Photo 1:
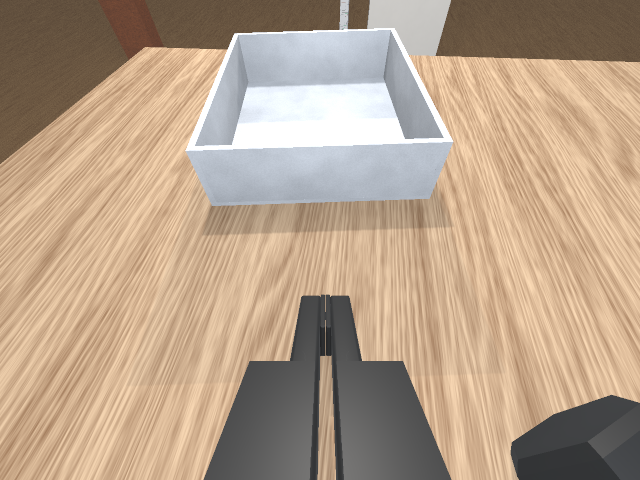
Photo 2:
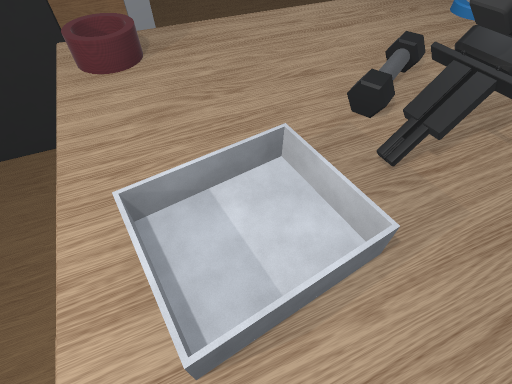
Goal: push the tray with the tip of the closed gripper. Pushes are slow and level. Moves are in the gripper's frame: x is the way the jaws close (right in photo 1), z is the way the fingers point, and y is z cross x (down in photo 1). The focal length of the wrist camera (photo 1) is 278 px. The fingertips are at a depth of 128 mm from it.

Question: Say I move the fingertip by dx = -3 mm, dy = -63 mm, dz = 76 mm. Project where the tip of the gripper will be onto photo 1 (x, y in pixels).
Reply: (319, 167)

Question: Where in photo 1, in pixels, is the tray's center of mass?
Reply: (317, 112)

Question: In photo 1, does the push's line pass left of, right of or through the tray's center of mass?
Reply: Through it

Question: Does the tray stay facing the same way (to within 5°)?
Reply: Yes

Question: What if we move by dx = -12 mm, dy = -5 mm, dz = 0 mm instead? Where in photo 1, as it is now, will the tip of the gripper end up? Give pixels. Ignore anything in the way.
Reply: (298, 297)
